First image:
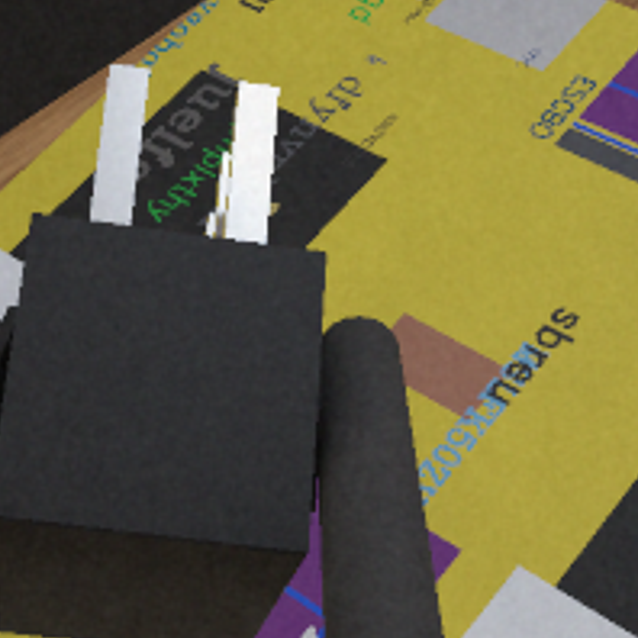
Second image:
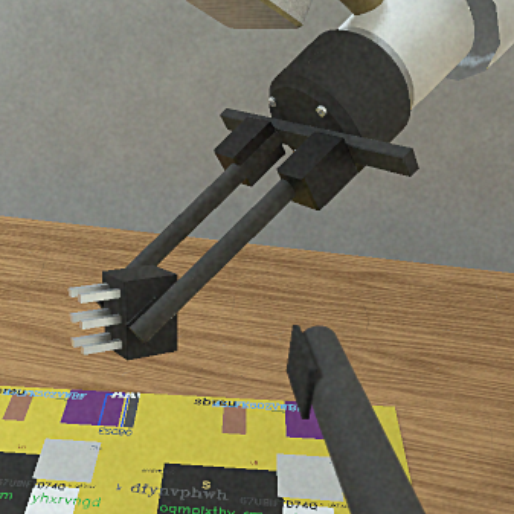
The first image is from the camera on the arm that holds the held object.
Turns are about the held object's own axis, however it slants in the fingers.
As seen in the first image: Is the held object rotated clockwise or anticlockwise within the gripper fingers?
Clockwise
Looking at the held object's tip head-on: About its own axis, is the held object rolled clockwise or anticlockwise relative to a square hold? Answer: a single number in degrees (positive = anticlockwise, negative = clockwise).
8.0
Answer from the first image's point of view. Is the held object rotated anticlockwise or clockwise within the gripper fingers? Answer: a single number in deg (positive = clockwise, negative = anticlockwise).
8.0
